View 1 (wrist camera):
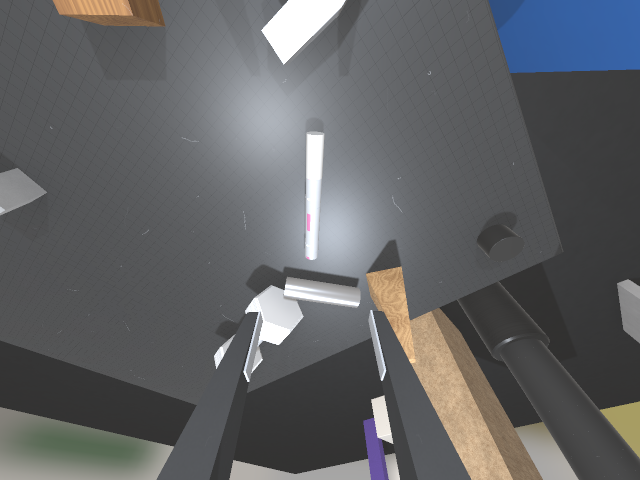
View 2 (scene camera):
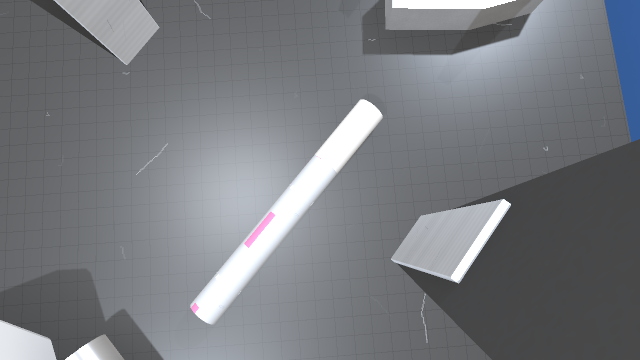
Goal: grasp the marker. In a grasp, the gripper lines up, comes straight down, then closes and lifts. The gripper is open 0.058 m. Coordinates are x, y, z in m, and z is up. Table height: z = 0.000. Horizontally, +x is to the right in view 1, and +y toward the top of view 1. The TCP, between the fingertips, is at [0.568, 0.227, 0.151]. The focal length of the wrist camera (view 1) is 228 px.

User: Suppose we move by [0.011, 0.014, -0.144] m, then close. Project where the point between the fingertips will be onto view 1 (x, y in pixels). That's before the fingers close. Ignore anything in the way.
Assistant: [327, 187]

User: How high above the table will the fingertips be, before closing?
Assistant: 0.007 m

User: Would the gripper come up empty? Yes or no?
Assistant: No

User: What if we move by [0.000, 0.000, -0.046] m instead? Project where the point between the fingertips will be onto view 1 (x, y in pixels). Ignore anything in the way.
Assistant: [316, 259]

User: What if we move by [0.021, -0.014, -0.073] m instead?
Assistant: [340, 251]
